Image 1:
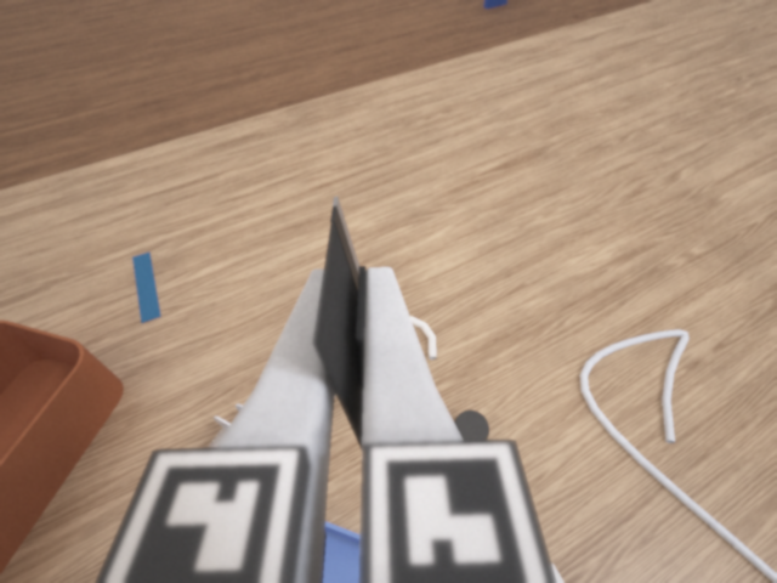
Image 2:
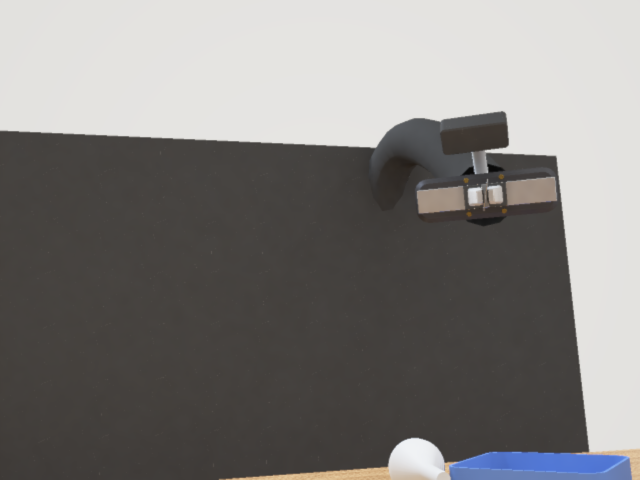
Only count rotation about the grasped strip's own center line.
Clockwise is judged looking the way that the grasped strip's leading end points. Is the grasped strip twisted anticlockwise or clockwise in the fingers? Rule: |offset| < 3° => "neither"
Anticlockwise

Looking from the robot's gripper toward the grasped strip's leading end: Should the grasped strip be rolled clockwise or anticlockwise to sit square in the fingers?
Clockwise

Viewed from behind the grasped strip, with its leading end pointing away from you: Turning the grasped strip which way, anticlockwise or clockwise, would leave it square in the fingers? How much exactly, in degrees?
12° clockwise
